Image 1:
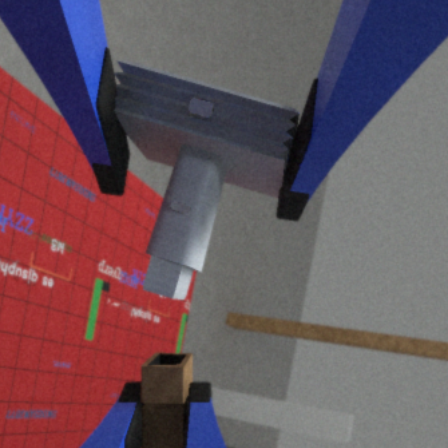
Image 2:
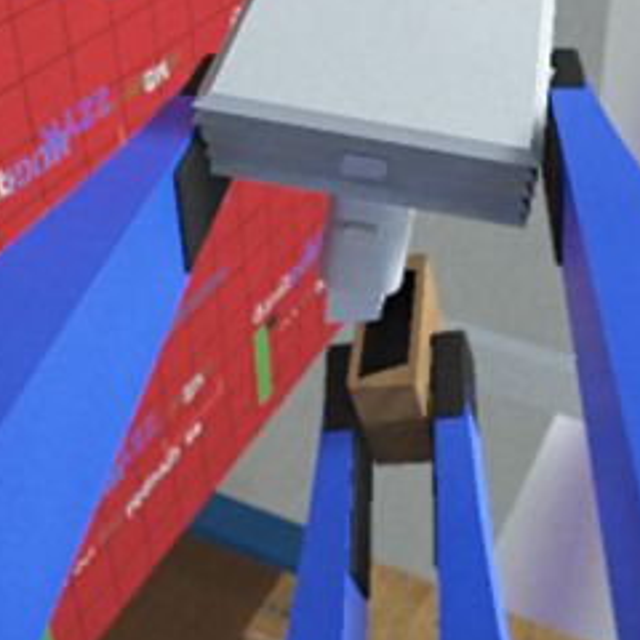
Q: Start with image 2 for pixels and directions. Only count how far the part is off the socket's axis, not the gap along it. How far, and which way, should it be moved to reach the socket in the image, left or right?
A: 1.9 mm right

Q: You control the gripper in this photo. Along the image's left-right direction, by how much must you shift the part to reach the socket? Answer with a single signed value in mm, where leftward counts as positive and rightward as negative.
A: -1.9 mm

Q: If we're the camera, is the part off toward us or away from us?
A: toward us

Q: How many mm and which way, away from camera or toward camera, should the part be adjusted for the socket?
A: 5.7 mm away from the camera.

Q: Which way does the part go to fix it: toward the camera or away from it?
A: Away from the camera, 5.7 mm.

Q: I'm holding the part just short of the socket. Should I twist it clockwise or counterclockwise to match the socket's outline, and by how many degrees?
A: Counterclockwise, 3.9 degrees.

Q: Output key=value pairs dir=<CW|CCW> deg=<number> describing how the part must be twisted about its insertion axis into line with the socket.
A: dir=CCW deg=3.9

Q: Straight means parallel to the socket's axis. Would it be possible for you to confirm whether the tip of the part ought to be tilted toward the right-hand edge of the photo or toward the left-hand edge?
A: It ought to be tilted toward the right-hand edge.

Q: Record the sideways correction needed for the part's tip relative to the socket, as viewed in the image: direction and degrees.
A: Right, 16.2°
